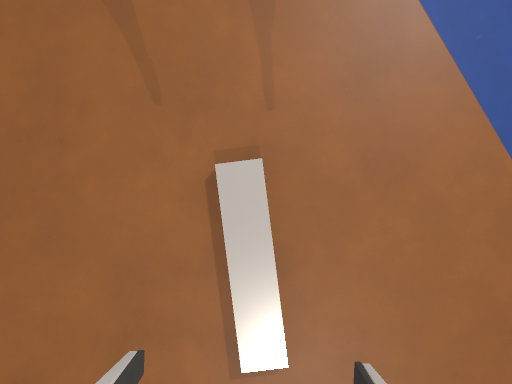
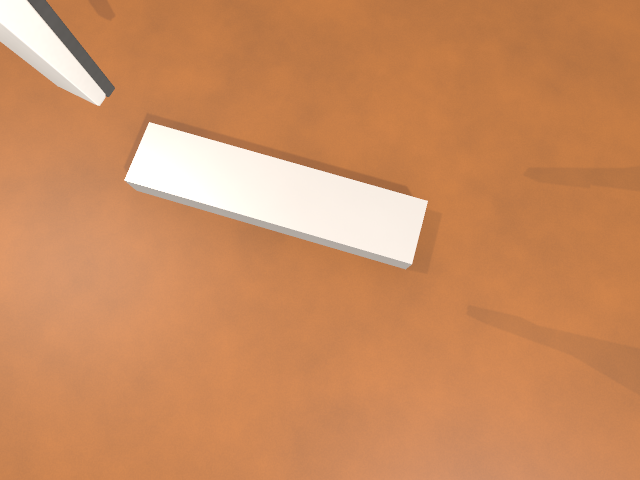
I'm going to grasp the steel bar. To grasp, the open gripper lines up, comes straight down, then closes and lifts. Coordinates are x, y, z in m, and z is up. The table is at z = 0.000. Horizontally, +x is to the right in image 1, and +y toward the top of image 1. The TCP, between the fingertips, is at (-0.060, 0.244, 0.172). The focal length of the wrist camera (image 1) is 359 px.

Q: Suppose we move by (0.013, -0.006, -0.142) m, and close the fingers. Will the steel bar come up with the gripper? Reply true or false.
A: false
